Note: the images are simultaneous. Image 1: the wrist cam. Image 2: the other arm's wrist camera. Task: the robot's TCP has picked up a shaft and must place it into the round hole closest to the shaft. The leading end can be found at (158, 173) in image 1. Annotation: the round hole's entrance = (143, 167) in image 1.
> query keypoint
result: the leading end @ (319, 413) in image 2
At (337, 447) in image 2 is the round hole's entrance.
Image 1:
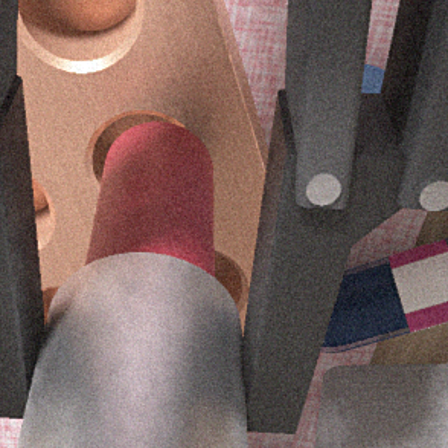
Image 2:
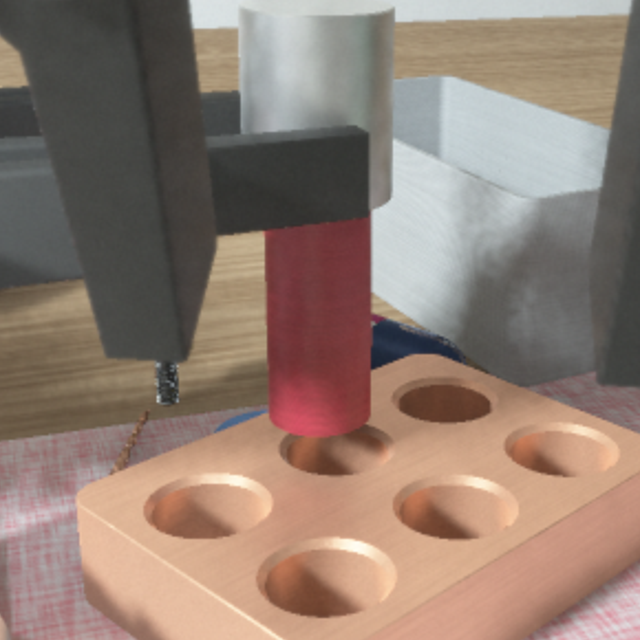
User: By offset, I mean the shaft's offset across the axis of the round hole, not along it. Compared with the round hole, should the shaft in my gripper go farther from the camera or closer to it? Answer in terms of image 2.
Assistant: It should go closer to the camera.
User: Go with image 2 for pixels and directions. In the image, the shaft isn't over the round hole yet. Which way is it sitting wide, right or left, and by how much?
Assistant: Left, 4.8 mm
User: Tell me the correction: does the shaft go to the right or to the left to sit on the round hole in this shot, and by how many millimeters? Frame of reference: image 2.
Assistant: To the right, 4.8 millimeters
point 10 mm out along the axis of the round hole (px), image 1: (141, 186)
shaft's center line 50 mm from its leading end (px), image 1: (148, 290)
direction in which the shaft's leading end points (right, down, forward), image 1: [0.04, -0.68, 0.73]
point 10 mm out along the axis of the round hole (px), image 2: (337, 415)
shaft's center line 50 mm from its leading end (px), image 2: (318, 244)
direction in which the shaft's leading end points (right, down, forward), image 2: [-0.02, 0.94, 0.35]
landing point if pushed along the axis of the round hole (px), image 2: (320, 442)
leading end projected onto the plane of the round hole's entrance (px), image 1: (160, 156)
